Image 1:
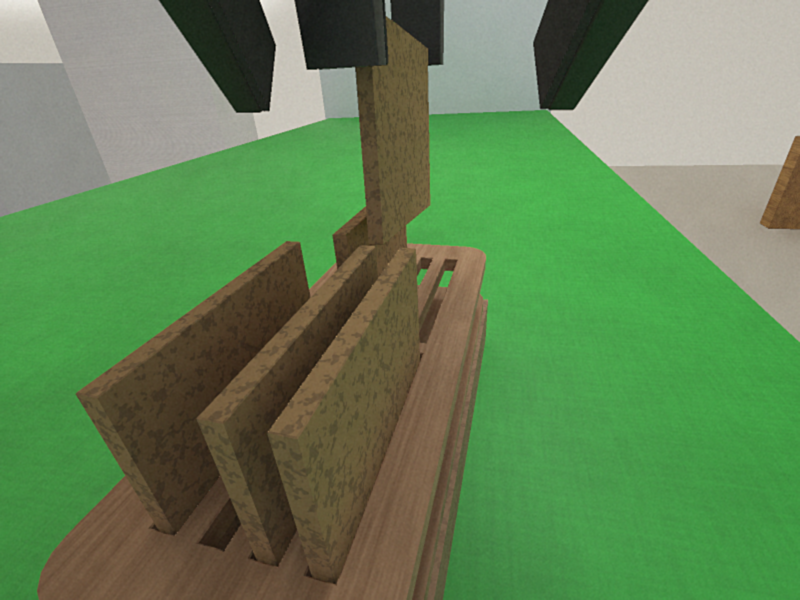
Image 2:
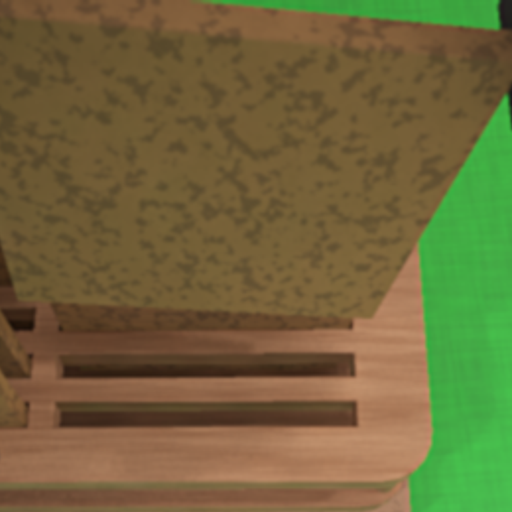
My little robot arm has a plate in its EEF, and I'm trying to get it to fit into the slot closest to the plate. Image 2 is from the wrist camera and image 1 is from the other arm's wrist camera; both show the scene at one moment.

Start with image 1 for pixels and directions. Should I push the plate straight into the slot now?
No. Swing the plate's rear end 7 deg toward the camera, pivoting on its leading end. Then push it straight in.
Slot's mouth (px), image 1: [409, 290]
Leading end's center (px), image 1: [405, 221]
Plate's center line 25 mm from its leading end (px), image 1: [402, 139]
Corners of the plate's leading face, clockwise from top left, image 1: [368, 244], [420, 205], [430, 205], [383, 244]
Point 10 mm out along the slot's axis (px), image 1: [407, 265]
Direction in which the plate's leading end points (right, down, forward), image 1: [0.05, 0.92, 0.39]
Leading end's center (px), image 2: [199, 299]
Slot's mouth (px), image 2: [205, 364]
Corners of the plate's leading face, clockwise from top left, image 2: [20, 278], [370, 298], [371, 319], [18, 301]
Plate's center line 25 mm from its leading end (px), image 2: [213, 202]
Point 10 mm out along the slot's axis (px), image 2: [203, 342]
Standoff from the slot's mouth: 25.9 mm
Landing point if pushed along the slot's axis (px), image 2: [205, 364]
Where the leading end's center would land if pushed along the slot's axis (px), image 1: [408, 290]
